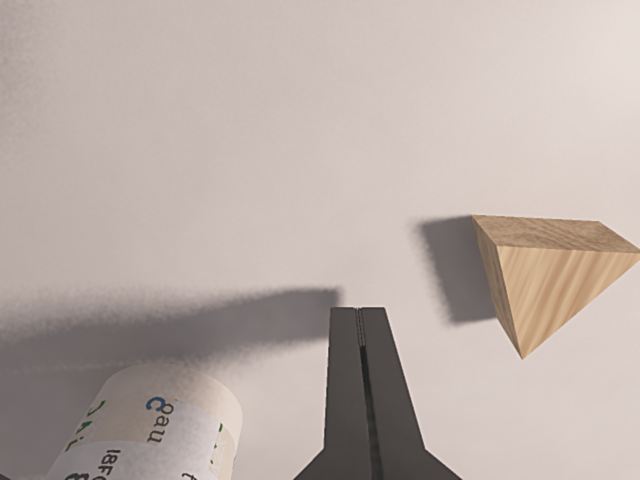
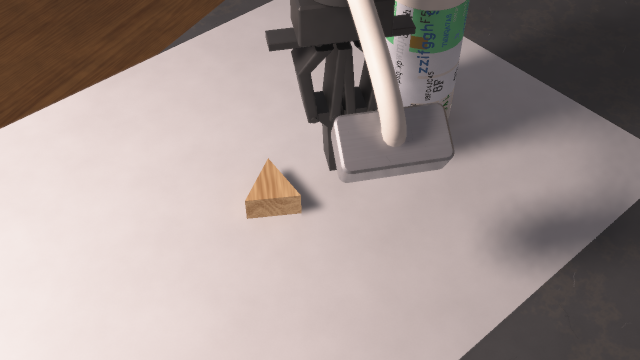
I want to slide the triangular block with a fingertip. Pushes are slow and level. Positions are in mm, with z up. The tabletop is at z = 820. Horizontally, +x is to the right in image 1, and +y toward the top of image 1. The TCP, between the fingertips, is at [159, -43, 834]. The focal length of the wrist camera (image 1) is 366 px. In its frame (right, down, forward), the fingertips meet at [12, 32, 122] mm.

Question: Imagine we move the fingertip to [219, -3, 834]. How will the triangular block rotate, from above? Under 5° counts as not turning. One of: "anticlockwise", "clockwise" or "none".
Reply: clockwise
